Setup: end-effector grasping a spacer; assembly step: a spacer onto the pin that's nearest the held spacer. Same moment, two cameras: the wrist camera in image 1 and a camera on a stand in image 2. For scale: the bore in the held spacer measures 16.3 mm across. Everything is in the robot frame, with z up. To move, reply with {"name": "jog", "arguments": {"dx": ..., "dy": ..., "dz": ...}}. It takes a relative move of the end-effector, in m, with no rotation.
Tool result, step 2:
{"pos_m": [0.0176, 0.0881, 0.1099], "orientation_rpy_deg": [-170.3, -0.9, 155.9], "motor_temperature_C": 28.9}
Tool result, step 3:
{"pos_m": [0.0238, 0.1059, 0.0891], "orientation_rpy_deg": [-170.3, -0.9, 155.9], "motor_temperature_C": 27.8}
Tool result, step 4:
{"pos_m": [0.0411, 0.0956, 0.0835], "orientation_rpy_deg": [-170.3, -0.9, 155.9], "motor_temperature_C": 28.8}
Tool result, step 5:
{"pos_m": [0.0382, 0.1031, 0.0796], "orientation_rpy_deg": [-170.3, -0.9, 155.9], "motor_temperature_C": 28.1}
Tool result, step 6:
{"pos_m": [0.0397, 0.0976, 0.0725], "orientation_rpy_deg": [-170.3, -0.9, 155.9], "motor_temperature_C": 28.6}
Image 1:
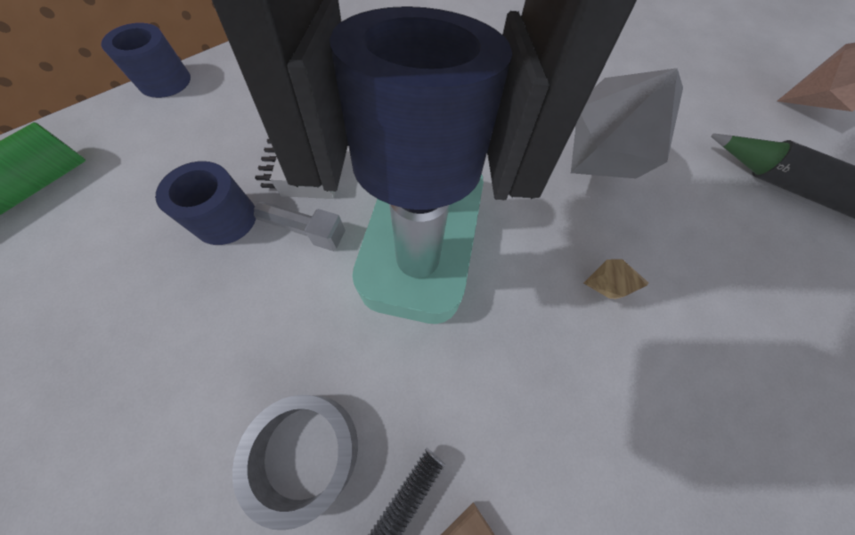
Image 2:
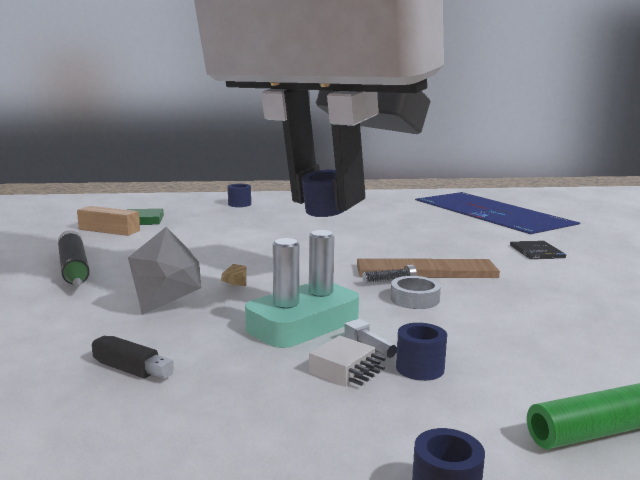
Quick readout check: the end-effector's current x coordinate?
0.0397 m

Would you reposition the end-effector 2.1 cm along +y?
{"name": "jog", "arguments": {"dx": 0.0000, "dy": 0.0210, "dz": 0.0000}}
